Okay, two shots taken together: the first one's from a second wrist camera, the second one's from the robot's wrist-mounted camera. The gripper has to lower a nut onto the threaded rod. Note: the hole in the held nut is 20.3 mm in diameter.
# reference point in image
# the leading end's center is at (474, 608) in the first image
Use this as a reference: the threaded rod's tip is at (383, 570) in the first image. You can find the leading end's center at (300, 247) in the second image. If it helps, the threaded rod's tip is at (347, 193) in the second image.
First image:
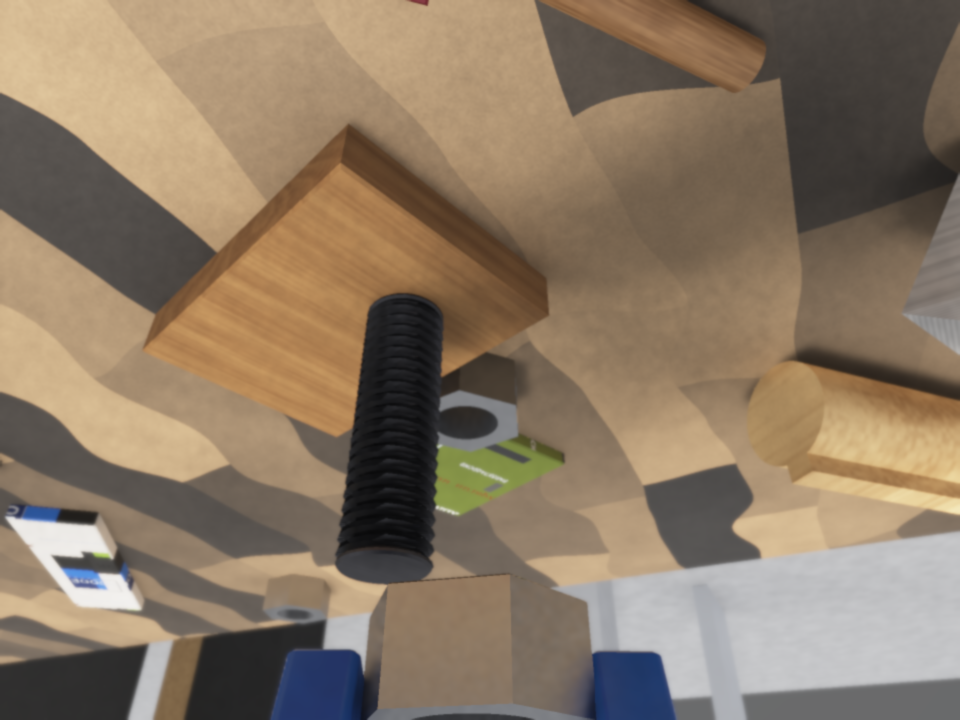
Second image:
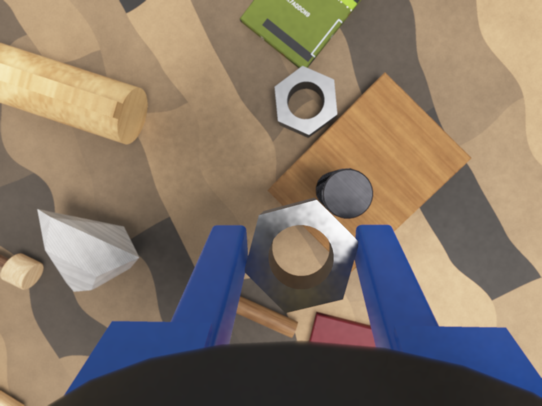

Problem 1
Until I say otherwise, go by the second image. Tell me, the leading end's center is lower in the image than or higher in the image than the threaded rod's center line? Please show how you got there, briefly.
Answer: Leading end at (300, 247), threaded rod at (347, 193)
Gap along the axis ≈ 12.6 mm
Pushed straight on, it lands at (300, 241)
Its miss has a component of 48.4 px down in the image
Scale that way ≈ 2.58 px/mm
Offset = 48.4 / 2.58 = 18.8 mm
=> lower

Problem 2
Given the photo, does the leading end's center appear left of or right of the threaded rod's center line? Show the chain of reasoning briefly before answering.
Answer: Leading end at (300, 247), threaded rod at (347, 193)
Gap along the axis ≈ 12.6 mm
Pushed straight on, it lands at (300, 241)
Its miss has a component of 46.8 px left
Scale that way ≈ 2.62 px/mm
Offset = 46.8 / 2.62 = 17.9 mm
=> left

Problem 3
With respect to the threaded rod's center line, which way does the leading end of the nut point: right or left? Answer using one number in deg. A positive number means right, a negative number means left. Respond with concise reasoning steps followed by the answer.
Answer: Leading end at (300, 247)
10 mm back along its center line: (300, 253)
If it were straight, that would be at (300, 253)
The difference has a component of 0.0 px right
At about 3.05 px/mm, that's 0.0 / 3.05 = 0.0 mm
Its back end leans asin(0.0 / 10) = 0° that way
=> 0
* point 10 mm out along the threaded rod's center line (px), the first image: (378, 622)
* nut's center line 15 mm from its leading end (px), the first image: (474, 709)
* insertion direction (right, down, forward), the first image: [0.00, -0.81, 0.59]
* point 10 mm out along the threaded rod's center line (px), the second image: (351, 194)
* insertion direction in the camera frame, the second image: [0.08, -0.06, 1.00]
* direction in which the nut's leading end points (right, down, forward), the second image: [0.08, -0.06, 1.00]
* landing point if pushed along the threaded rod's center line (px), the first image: (475, 535)

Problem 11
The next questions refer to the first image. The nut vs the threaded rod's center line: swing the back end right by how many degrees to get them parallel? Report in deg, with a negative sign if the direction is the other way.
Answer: 0
